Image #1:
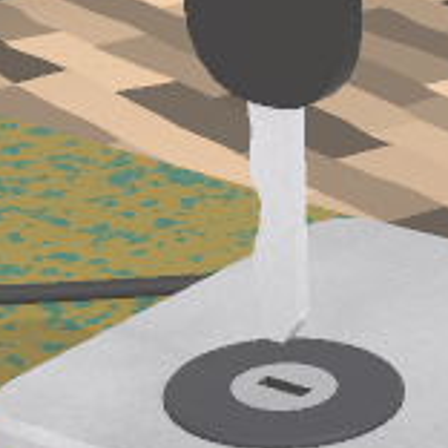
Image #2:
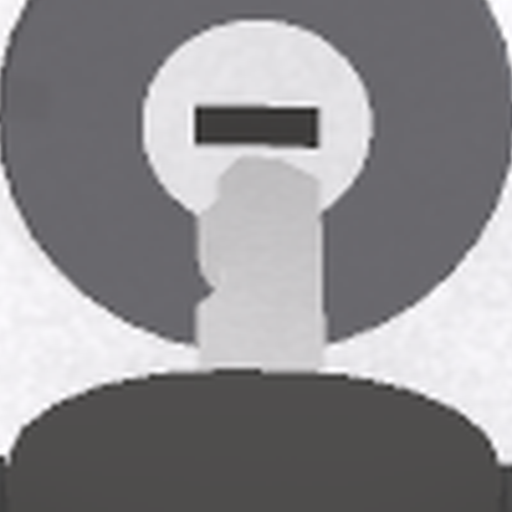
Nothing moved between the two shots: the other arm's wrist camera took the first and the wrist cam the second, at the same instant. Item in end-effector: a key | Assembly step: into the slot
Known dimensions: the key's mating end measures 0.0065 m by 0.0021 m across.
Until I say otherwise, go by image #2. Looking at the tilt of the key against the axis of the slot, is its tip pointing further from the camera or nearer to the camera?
further
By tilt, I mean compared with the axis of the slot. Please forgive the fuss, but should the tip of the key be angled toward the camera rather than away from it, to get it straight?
Yes
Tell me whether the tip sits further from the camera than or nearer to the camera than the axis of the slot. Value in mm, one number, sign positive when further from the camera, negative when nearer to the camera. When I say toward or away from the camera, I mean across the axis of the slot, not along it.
0.1
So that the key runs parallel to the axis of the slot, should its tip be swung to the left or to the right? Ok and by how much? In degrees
0°
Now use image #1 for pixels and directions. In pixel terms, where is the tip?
(281, 338)
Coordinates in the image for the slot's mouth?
(284, 386)
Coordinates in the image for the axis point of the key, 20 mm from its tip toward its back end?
(276, 171)
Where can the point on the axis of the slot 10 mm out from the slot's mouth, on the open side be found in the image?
(280, 308)
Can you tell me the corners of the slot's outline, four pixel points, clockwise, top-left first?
(254, 383), (267, 375), (313, 389), (301, 397)
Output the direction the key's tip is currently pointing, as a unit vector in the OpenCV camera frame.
[-0.03, 0.87, 0.49]
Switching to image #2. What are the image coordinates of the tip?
(257, 175)
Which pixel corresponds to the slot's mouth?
(256, 126)
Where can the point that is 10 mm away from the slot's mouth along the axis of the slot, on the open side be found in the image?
(257, 203)
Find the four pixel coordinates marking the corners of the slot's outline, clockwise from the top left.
(194, 105), (319, 106), (318, 147), (194, 146)
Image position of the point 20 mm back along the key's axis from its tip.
(255, 331)
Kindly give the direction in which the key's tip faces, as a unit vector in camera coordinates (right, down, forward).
[-0.02, -0.41, 0.91]
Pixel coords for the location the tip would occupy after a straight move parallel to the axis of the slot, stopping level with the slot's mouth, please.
(257, 128)
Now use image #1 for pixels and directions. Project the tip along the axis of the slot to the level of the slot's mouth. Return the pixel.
(283, 387)
